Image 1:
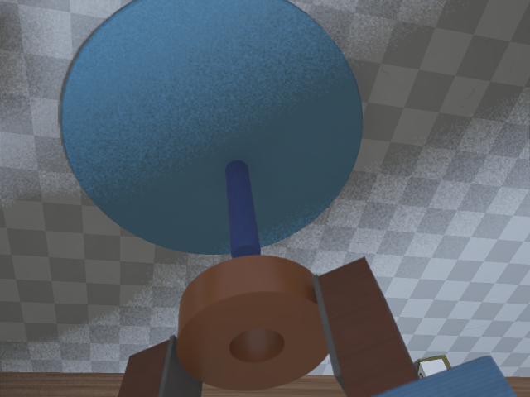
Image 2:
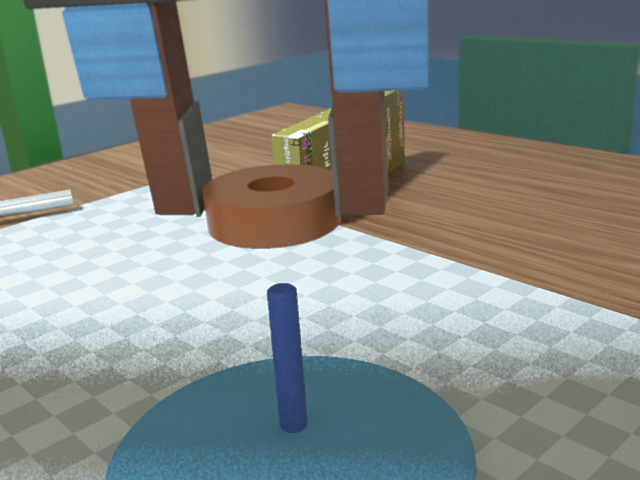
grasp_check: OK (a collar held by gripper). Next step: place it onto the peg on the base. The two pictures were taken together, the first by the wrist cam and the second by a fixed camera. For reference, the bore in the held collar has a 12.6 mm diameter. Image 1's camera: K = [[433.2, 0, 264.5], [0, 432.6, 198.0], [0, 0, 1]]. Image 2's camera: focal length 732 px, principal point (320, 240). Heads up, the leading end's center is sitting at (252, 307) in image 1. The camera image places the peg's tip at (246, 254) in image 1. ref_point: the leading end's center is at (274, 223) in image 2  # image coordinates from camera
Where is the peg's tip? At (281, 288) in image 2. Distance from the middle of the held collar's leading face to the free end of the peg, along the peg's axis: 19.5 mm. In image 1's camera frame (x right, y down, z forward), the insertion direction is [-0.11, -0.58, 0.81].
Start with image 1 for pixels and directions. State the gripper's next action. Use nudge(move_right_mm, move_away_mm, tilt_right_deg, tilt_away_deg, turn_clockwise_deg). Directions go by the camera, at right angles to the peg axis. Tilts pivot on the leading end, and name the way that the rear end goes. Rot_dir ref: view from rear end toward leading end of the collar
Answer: nudge(-0.2, 0.2, 0, 0, 0)
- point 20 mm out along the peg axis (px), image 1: (252, 310)
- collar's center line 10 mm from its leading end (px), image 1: (256, 342)
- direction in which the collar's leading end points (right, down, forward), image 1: [-0.11, -0.58, 0.81]
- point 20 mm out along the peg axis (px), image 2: (275, 221)
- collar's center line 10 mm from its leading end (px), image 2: (271, 187)
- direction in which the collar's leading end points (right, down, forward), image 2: [0.06, 0.92, 0.38]
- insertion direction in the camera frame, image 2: [0.06, 0.92, 0.38]
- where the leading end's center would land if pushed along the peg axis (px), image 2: (280, 288)
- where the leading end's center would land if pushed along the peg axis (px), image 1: (246, 254)
